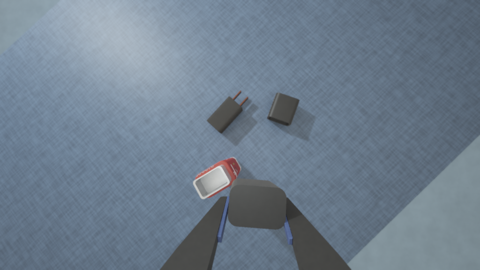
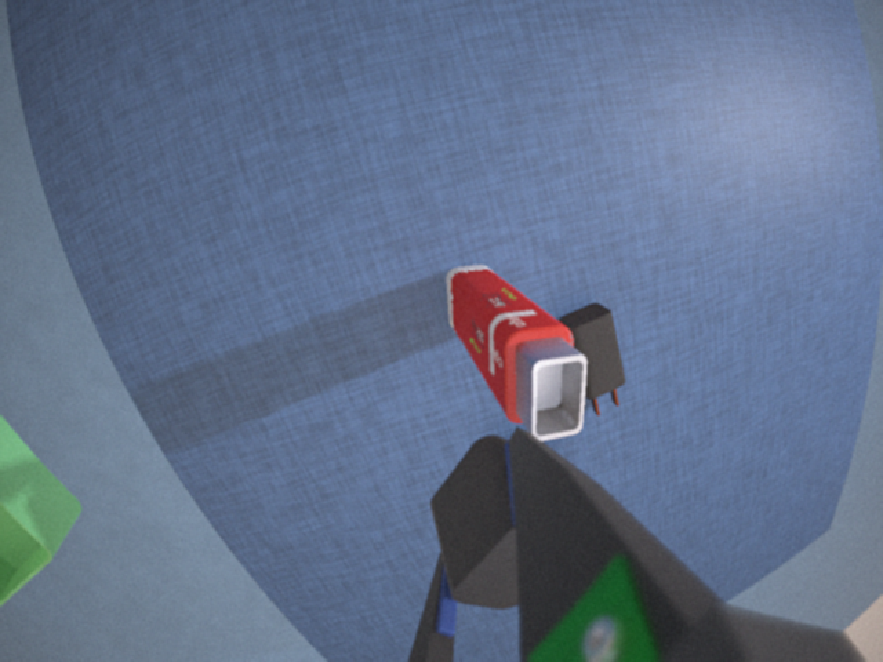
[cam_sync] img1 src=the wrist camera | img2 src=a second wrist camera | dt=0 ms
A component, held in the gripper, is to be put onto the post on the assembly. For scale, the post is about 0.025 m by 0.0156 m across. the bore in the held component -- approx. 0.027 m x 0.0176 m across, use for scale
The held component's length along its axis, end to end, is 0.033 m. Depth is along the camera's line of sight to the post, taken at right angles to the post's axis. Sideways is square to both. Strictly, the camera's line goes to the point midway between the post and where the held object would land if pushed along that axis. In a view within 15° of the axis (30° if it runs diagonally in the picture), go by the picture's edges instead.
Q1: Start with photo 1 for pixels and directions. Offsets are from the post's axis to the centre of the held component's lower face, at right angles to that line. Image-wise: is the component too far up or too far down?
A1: Too far down

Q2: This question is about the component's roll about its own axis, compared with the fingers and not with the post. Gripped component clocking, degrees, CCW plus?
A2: -5°

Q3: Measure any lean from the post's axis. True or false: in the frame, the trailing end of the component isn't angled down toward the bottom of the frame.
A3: True

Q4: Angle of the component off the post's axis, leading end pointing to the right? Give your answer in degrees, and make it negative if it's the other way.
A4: -4

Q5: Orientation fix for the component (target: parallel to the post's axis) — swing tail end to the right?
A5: No

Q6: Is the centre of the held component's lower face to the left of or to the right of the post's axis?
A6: Right

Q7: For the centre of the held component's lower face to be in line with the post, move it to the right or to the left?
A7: Left

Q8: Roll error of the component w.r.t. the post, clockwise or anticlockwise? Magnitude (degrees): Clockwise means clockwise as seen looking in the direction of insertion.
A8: 35° clockwise
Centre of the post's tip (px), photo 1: [211, 182]
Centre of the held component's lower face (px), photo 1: [252, 194]
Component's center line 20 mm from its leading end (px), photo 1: [255, 201]
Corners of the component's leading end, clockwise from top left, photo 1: [232, 177], [274, 180], [273, 212], [229, 208]
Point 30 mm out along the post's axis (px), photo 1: [200, 191]
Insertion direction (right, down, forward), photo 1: [0.06, 0.08, 0.99]
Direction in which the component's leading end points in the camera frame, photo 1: [-0.01, 0.12, 0.99]
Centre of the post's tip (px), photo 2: [559, 399]
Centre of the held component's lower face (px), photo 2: [483, 481]
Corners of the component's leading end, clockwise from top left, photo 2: [482, 428], [543, 453], [483, 525], [422, 508]
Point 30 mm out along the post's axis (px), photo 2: [609, 459]
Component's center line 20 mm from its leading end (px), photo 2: [502, 532]
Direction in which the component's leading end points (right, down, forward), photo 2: [-0.18, -0.41, 0.90]
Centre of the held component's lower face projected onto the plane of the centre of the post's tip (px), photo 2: [482, 479]
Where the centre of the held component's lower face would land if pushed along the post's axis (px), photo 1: [252, 194]
